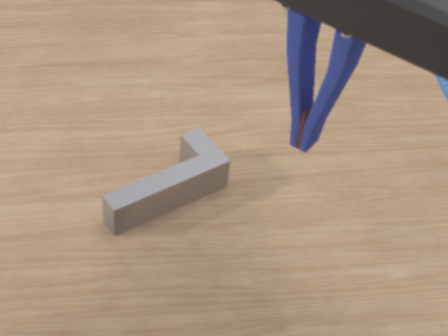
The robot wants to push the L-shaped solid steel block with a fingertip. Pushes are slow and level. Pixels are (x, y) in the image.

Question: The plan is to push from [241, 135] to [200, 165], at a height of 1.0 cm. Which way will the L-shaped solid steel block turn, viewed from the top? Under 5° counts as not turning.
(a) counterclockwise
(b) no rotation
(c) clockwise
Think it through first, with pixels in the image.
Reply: In the image, it goes mostly left.
The center of mass is at [173, 183].
The push's line passes through the center of mass.
Pushing left, through the center of mass, slides it with almost no turn.
Answer: b
